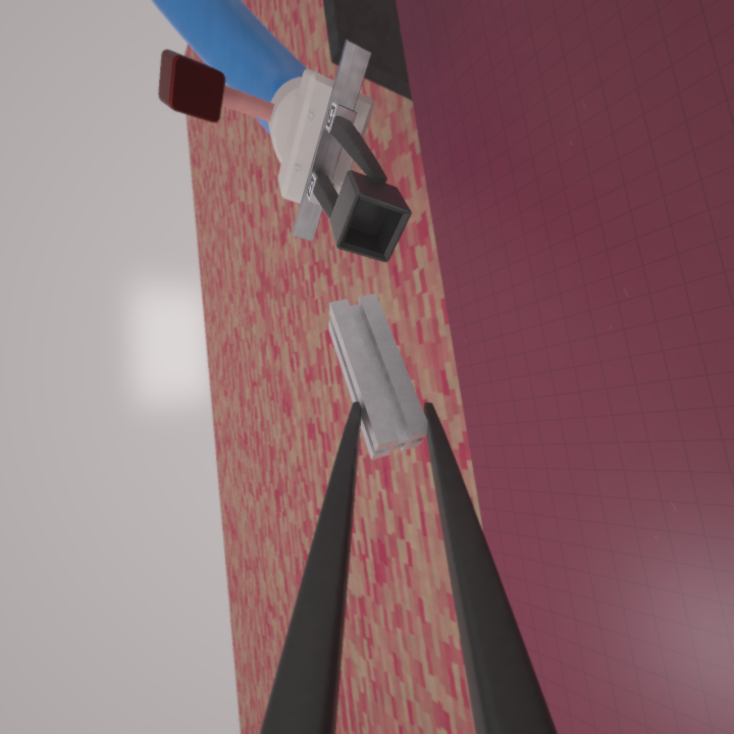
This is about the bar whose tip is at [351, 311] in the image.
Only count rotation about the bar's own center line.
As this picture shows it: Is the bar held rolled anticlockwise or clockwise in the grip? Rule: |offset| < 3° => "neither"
Clockwise

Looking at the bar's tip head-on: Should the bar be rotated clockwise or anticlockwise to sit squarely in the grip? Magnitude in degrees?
Clockwise, 8°
